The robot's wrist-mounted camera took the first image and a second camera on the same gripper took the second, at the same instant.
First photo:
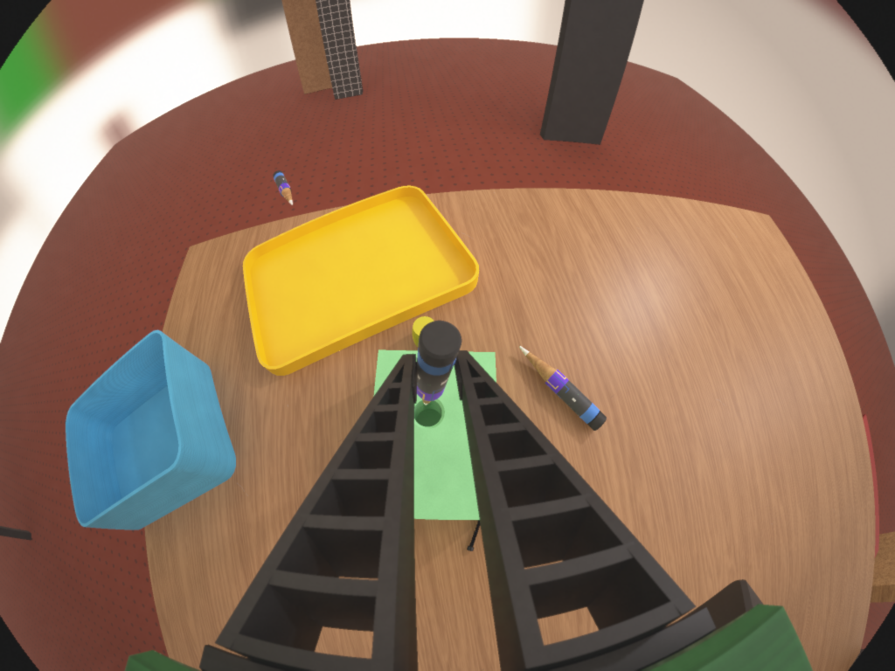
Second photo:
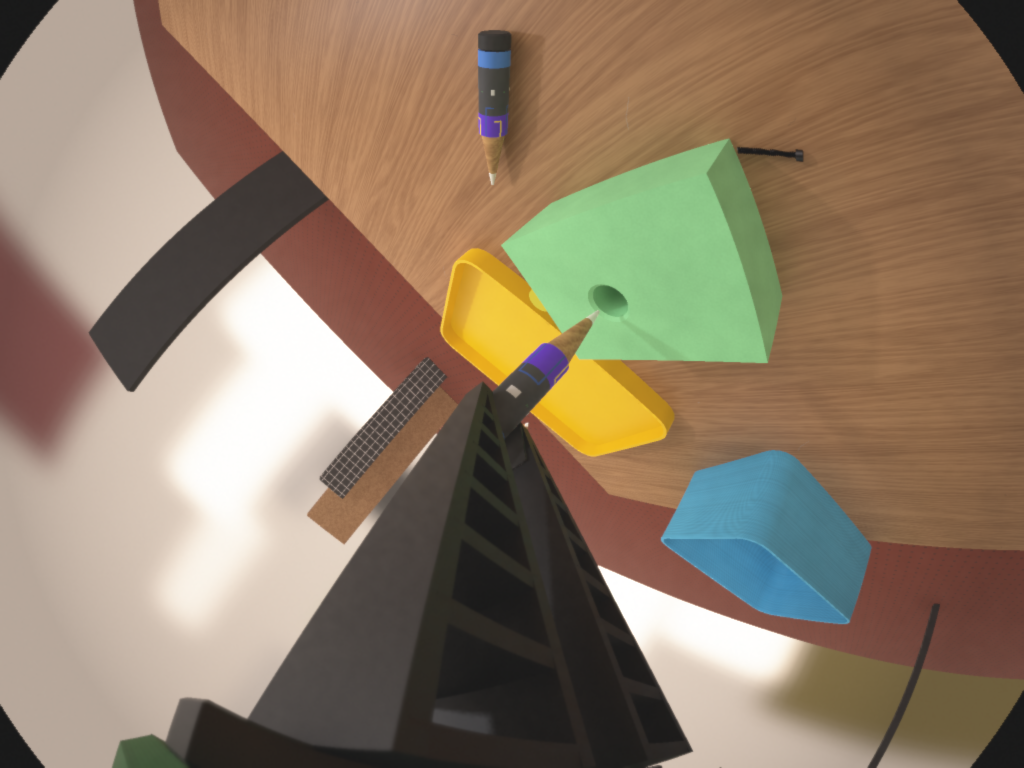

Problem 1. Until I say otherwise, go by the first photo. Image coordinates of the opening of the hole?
(427, 412)
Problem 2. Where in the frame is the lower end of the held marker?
(425, 403)
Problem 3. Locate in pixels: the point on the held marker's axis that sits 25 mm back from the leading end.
(428, 391)
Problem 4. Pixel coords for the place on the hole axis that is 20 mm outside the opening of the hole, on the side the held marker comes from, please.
(425, 403)
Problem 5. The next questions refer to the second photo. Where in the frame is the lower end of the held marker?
(598, 311)
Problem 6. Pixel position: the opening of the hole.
(608, 303)
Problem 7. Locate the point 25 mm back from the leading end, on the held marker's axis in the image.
(566, 345)
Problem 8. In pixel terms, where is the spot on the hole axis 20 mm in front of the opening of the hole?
(586, 334)
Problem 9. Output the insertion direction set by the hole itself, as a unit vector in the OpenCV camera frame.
[0.59, -0.72, 0.36]
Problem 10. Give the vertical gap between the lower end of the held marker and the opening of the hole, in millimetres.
3.7
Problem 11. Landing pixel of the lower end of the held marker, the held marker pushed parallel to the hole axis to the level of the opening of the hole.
(602, 306)
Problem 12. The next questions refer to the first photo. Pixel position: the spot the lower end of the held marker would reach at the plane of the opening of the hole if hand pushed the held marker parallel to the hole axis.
(426, 405)
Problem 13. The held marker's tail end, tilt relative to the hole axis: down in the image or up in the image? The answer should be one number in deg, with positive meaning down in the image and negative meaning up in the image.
1
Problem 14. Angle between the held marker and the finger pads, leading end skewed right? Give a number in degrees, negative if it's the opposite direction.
-6
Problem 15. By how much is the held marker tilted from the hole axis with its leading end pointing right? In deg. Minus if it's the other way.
-6
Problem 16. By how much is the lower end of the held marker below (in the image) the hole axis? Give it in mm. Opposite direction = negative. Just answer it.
-4.1
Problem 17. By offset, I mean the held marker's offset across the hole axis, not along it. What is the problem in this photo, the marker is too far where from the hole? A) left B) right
A
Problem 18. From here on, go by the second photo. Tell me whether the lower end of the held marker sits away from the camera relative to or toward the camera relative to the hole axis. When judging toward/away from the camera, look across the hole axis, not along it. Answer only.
Away
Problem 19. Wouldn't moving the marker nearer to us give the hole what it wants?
Yes
